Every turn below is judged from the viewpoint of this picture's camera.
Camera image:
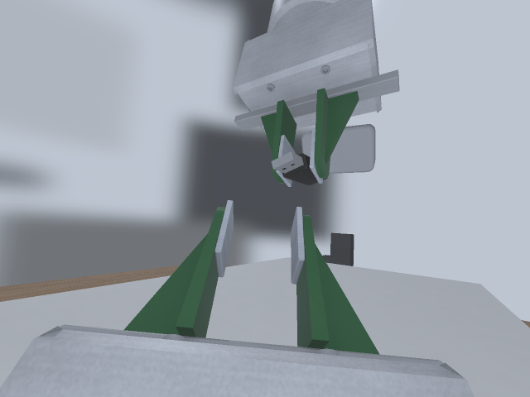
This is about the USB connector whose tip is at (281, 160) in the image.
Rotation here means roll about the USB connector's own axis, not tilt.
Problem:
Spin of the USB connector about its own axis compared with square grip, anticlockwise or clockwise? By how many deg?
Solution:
anticlockwise, 14.5°

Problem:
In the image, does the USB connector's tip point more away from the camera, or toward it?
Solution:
toward

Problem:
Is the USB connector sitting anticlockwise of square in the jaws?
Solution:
yes
